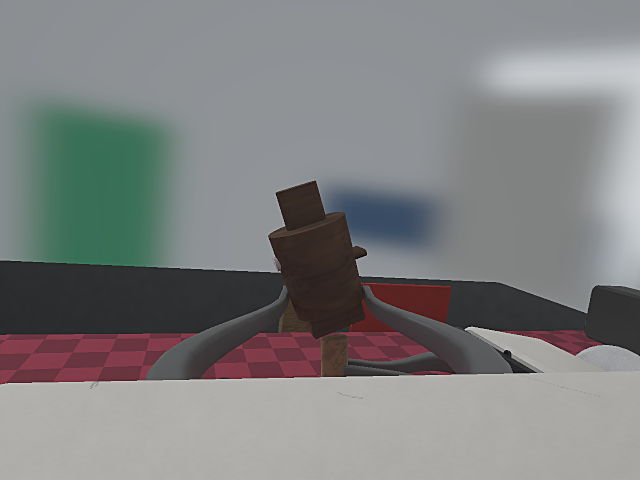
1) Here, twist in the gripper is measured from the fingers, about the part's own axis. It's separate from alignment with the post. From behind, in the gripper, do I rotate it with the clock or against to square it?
with
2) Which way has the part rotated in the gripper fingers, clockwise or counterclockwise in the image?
Counterclockwise
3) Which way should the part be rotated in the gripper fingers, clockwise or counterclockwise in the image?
Clockwise
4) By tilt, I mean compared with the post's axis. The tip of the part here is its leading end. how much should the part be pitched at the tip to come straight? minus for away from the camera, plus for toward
+4.9°
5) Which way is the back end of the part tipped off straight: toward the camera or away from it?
The back end is tipped toward the camera.
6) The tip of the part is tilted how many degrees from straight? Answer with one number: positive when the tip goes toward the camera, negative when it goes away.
-4.9°
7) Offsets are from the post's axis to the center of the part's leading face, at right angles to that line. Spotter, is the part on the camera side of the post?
Yes
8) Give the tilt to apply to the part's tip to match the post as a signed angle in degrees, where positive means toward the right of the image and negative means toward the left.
-14.4°
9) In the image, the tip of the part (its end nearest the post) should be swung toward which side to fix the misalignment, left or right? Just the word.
left
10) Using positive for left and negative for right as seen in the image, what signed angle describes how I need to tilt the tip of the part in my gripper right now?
14.4°
